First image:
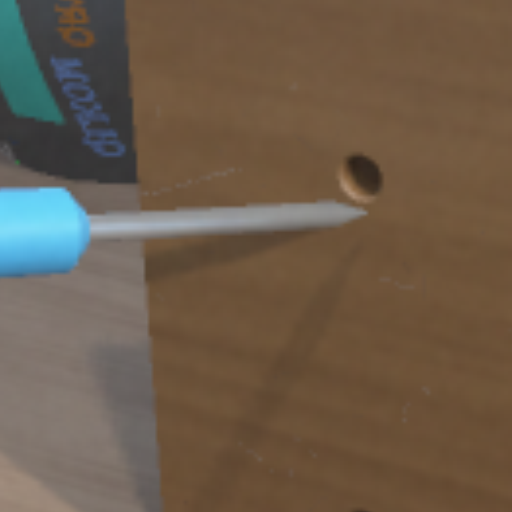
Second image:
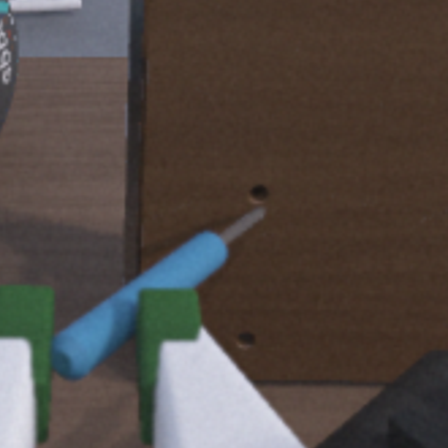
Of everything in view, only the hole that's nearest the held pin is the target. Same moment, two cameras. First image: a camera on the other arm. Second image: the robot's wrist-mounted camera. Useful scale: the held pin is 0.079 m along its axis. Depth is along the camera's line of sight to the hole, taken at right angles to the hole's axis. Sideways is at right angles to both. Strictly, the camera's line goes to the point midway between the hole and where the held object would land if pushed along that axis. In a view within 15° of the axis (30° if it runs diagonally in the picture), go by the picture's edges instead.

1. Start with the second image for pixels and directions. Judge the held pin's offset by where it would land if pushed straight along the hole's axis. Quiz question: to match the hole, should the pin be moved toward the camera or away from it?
Toward it

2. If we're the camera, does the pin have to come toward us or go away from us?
toward us

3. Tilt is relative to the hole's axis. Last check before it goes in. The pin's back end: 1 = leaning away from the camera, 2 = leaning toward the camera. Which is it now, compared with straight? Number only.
2

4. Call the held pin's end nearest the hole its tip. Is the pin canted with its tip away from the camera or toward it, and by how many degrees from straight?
Tip away from the camera, 22°

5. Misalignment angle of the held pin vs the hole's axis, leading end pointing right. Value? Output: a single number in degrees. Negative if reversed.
+23
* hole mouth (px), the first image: (360, 178)
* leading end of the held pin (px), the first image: (365, 212)
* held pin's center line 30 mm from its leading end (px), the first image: (44, 231)
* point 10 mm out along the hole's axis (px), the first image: (303, 225)
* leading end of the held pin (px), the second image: (264, 208)
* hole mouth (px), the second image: (259, 194)
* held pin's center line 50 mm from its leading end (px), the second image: (155, 291)
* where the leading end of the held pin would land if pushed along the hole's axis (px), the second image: (263, 205)
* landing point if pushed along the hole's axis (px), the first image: (372, 207)
